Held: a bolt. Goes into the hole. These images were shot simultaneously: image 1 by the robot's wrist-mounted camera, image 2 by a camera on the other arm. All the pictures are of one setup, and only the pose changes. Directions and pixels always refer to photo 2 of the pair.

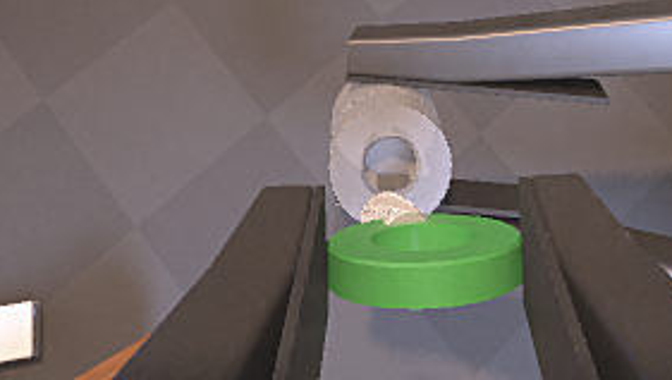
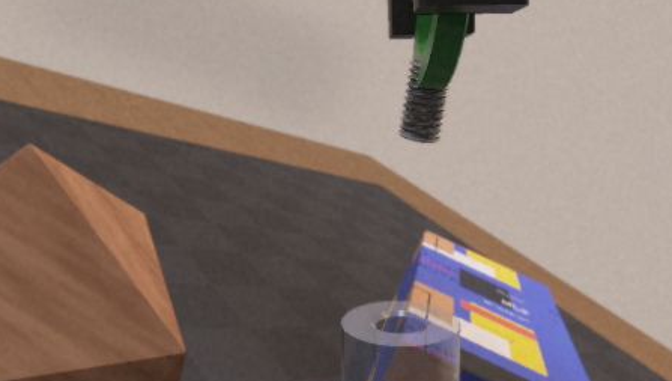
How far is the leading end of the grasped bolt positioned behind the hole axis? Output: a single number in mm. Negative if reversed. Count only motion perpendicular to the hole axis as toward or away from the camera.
+1.9

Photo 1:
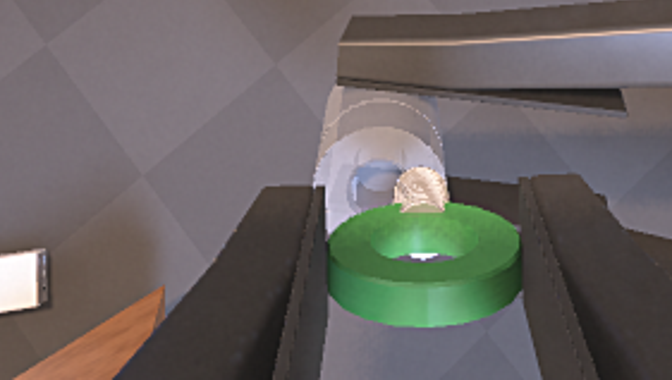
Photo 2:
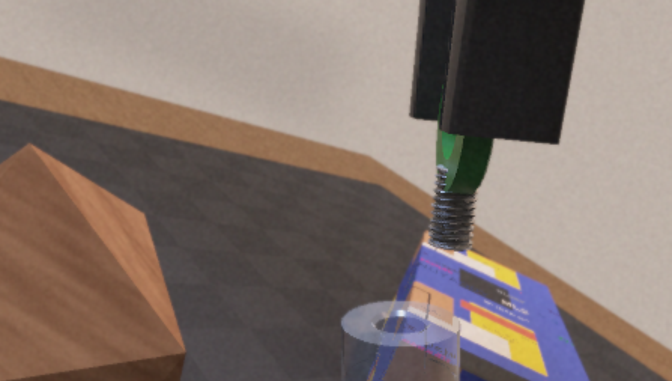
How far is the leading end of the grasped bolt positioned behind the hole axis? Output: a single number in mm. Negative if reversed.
-3.8

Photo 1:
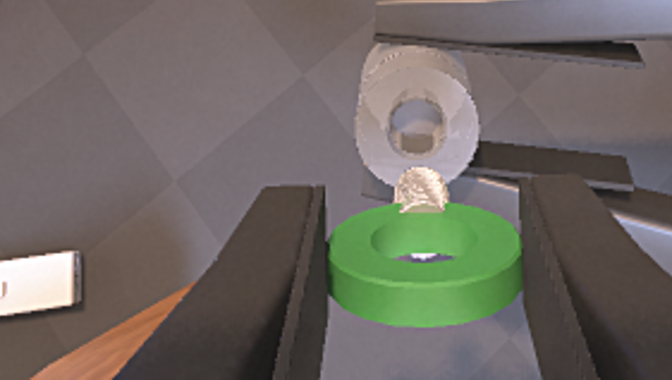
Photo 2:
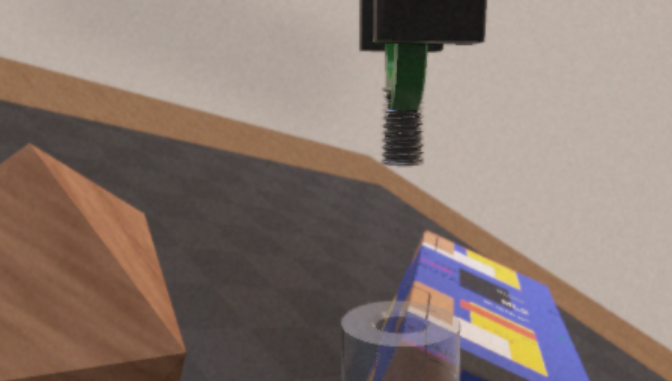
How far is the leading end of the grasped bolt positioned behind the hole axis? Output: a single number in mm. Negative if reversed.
0.0
